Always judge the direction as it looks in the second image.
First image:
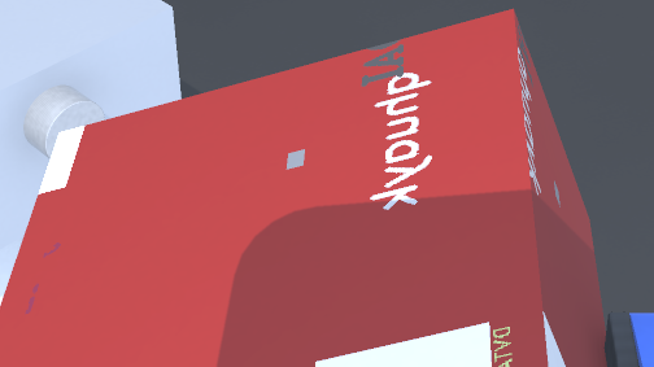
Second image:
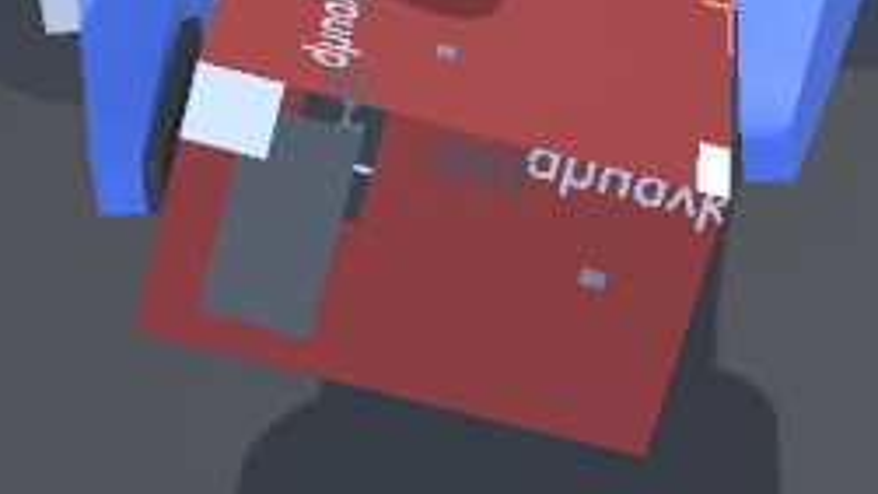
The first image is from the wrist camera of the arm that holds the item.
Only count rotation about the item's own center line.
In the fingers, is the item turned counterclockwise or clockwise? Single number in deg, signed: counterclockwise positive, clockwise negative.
-19
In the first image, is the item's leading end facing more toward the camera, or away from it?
away
